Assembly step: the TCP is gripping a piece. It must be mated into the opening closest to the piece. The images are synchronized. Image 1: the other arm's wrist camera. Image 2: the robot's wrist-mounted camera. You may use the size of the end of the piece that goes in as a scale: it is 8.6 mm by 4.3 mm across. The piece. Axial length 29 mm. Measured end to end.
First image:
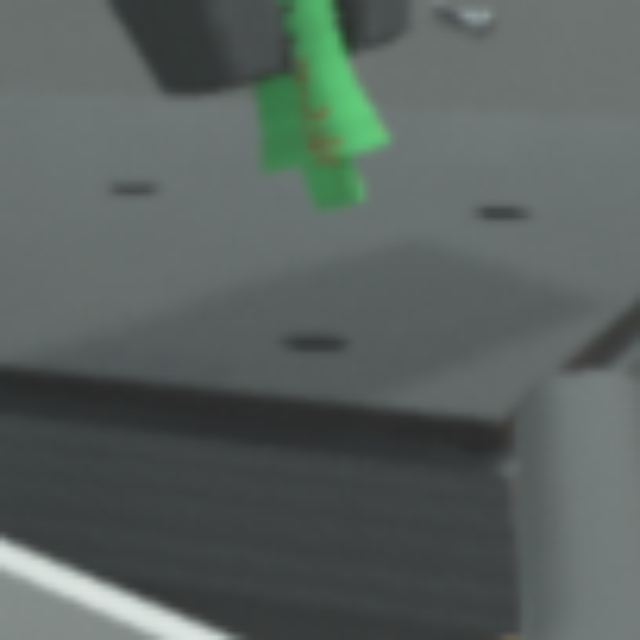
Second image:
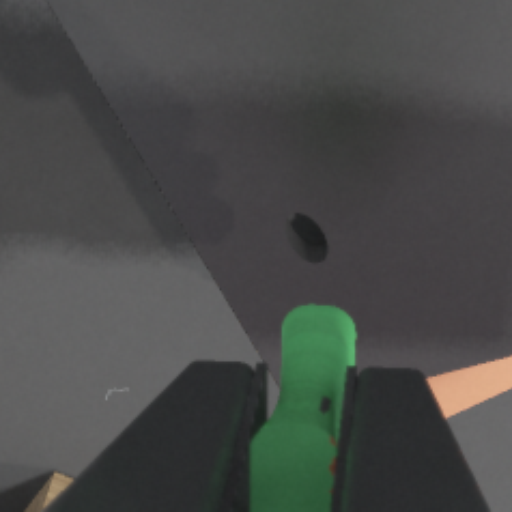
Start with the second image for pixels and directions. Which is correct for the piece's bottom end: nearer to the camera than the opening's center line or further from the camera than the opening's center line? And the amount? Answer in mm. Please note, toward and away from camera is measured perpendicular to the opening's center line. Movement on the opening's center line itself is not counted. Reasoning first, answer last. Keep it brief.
The second image: leading end at (322, 350), opening at (306, 238)
The first image: leading end at (339, 205), opening at (313, 342)
Let g be the gap along the axis, d the offset away from the second image's camera, and s the offset to the right in the second image
s ≈ 3.6 mm
In the second image it looks 13.5 mm out along the axis: 0.67 g + 0.75 d - 0.01 s = 13.5
In the first image it looks 15.5 mm out along the axis: 0.94 g - 0.3 d + 0.17 s = 15.5
Solving: g = 16.8 mm, d = 3.0 mm
Final answer: 3.0 mm further

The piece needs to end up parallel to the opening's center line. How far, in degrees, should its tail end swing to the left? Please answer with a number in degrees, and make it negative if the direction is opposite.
-3

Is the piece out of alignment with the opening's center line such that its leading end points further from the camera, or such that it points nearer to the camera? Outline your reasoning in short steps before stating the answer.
Leading end at (322, 350)
20 mm back along its center line: (303, 452)
If it were straight, that would be at (310, 491)
The difference has a component of 32.9 px nearer to the camera
At about 6.12 px/mm, that's 32.9 / 6.12 = 5.4 mm
Its tail end leans asin(5.4 / 20) = 16° that way, so its leading end points further from the camera
Final answer: Further

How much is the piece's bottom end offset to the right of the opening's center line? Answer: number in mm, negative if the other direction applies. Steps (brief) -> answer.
Leading end at (322, 350), opening at (306, 238)
Gap along the axis ≈ 16.8 mm
Pushed straight in, it lands at (330, 258)
Its miss has a component of 26.2 px to the right
Scale that way ≈ 7.2 px/mm
Offset = 26.2 / 7.2 = 3.6 mm
Final answer: 3.6

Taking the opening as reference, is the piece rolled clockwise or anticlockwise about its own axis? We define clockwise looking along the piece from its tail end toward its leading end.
Clockwise

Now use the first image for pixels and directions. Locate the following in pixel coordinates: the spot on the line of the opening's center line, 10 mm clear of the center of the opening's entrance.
(304, 262)

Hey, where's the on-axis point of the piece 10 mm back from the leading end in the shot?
(314, 122)

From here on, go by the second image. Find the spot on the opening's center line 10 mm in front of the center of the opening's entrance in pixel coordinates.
(300, 290)

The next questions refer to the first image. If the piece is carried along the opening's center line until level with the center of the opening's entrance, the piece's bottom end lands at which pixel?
(354, 340)
